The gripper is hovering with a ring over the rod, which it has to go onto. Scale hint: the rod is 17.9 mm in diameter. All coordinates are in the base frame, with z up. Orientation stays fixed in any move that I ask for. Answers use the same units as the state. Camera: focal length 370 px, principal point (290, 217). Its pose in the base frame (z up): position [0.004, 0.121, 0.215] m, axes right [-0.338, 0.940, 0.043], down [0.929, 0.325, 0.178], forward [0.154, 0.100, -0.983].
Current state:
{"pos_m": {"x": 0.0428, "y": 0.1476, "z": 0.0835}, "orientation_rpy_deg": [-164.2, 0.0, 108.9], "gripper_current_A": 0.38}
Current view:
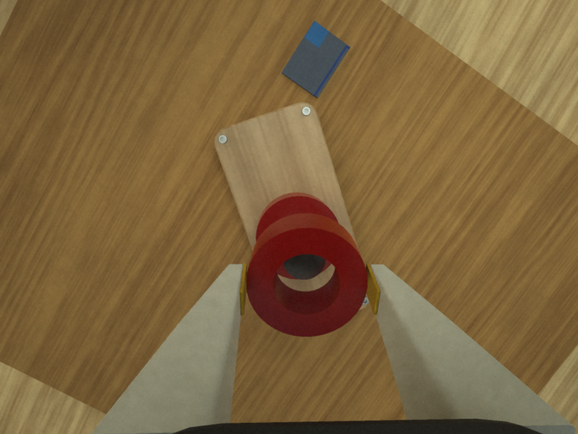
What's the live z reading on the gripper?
0.0835
